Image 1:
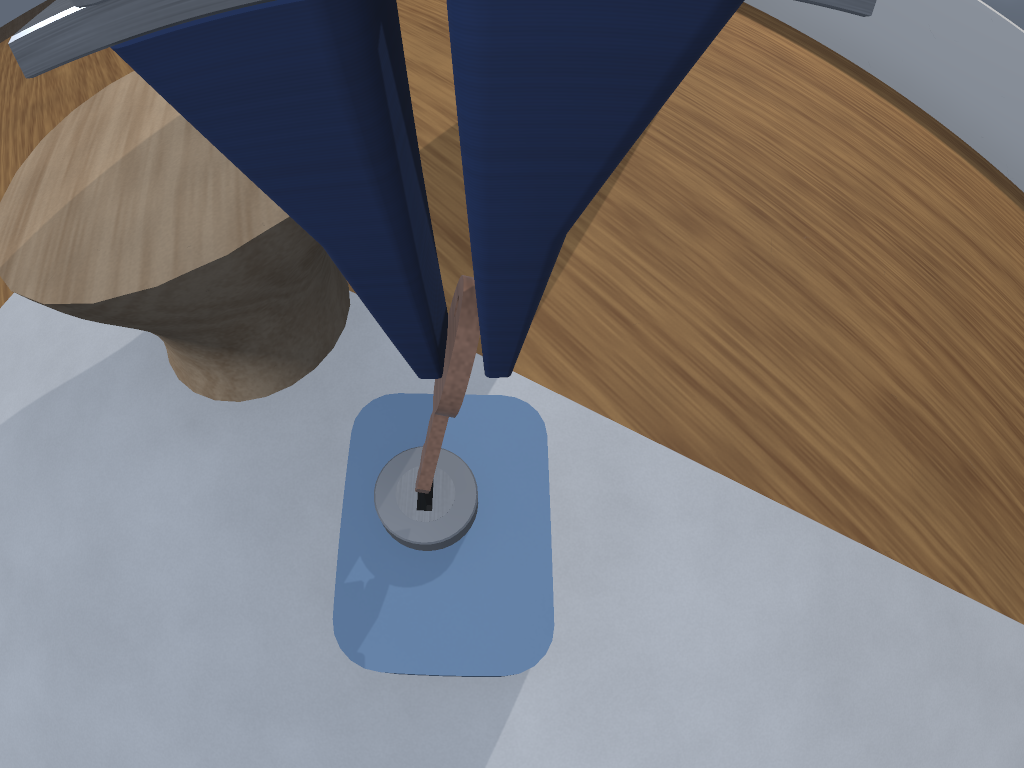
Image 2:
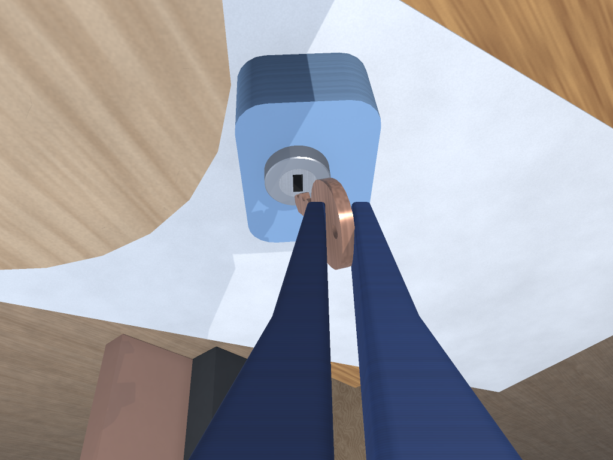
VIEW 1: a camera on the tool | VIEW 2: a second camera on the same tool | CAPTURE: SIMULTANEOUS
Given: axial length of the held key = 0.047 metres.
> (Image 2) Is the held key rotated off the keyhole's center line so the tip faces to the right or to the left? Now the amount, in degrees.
15° left

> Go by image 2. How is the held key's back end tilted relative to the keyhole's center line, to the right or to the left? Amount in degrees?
15° right
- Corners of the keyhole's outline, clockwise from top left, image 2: [292, 174], [302, 174], [302, 191], [293, 191]
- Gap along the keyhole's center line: 6.5 mm
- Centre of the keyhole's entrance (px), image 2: [297, 183]
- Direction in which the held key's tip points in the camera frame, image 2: [-0.29, -0.26, 0.92]
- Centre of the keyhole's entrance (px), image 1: [425, 493]
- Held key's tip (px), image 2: [298, 198]
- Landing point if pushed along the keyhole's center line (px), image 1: [424, 498]
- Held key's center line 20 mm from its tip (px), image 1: [440, 411]
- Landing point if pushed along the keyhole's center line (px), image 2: [297, 186]
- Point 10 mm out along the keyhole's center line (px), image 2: [299, 203]

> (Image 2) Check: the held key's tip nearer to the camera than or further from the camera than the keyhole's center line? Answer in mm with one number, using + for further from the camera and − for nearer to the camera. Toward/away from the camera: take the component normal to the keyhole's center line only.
1.3

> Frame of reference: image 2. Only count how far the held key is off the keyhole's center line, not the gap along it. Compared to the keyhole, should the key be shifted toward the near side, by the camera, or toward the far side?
Toward the near side, 1.3 mm.
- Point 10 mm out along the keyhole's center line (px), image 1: [421, 477]
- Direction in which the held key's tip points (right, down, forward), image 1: [-0.27, 0.87, 0.42]
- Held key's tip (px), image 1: [421, 489]
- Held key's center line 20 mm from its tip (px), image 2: [316, 211]

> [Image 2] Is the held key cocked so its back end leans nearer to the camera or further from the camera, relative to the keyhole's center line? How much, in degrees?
32° nearer

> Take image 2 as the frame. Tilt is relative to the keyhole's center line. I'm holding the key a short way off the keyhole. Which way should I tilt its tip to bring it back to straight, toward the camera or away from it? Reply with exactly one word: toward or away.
toward

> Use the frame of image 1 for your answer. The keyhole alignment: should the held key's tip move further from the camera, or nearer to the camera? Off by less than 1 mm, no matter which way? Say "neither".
Further

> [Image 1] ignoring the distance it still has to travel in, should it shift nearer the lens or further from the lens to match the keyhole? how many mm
further from the lens, 1.2 mm
